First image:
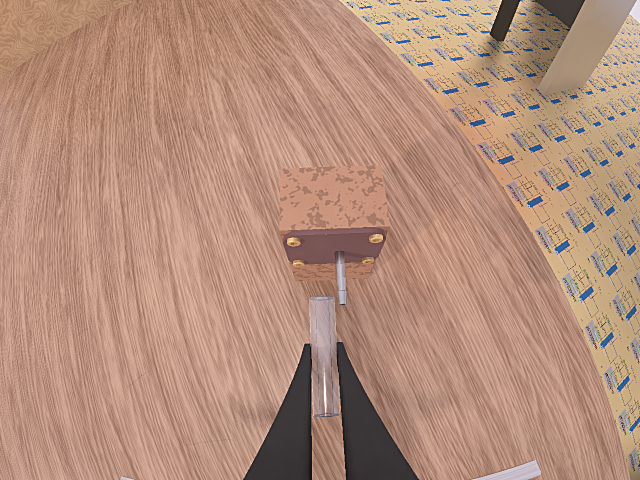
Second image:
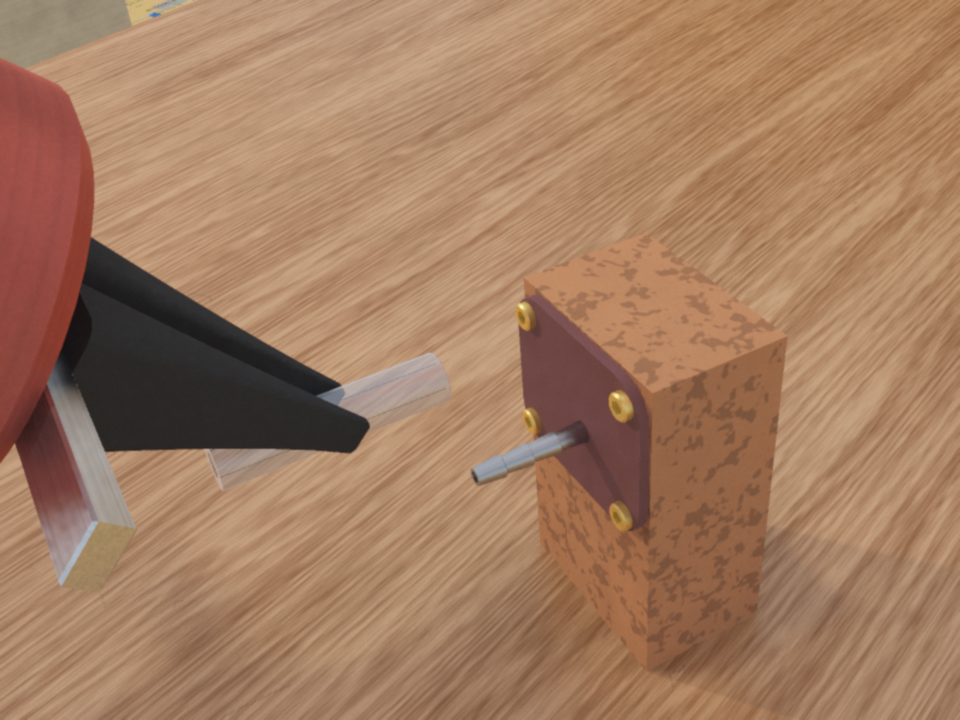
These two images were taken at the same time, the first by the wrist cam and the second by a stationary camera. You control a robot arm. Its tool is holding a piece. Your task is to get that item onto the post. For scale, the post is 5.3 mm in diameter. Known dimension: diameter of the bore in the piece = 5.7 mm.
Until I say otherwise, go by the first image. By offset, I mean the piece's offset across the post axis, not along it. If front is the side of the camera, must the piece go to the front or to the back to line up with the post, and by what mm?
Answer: To the back, 21.9 mm.
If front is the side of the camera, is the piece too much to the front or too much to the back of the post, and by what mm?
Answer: Too much to the front, 21.9 mm.
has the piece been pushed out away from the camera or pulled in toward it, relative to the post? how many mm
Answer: pulled in toward the camera, 21.9 mm
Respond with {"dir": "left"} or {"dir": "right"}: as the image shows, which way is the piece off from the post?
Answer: {"dir": "left"}
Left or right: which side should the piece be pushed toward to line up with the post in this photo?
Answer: right
